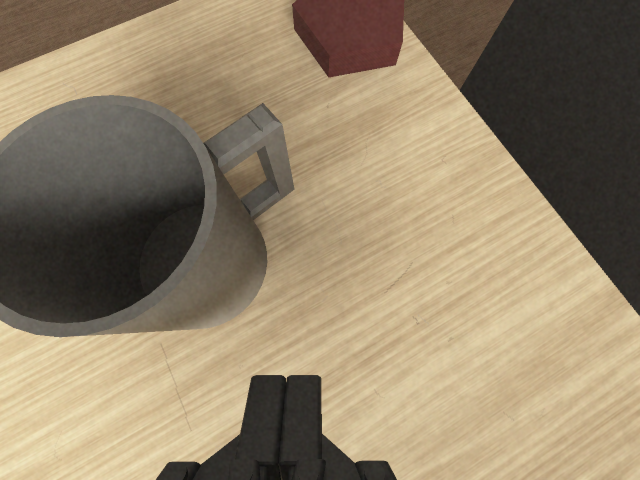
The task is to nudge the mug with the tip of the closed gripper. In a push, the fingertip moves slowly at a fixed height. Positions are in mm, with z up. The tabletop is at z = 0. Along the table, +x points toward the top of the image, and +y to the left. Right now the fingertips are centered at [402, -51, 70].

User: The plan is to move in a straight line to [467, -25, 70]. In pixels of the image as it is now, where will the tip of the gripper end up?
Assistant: [221, 202]

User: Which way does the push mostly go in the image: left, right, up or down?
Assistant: up

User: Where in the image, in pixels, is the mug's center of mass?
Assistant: [182, 237]

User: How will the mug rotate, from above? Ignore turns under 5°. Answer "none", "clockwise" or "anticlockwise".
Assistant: anticlockwise
